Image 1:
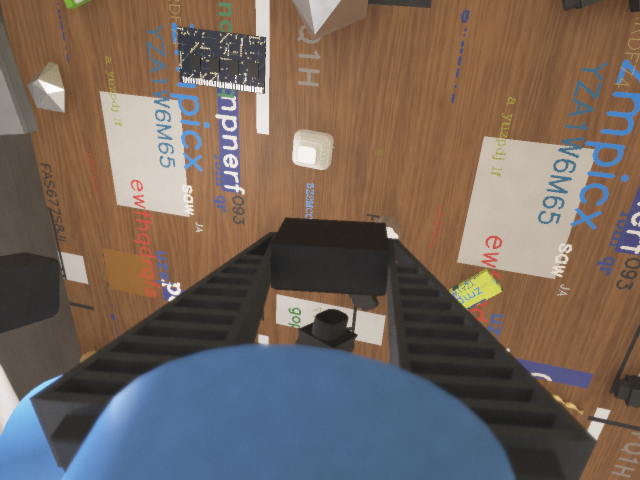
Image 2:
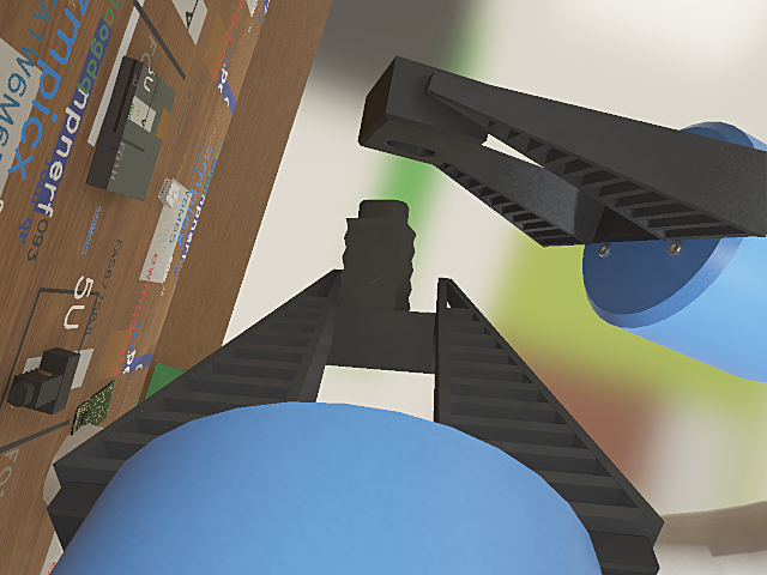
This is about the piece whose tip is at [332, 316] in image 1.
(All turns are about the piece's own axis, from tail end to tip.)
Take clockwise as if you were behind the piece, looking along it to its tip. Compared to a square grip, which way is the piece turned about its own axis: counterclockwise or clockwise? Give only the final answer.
Counterclockwise
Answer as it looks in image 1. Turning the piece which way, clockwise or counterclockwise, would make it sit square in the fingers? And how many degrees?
Counterclockwise, 14°
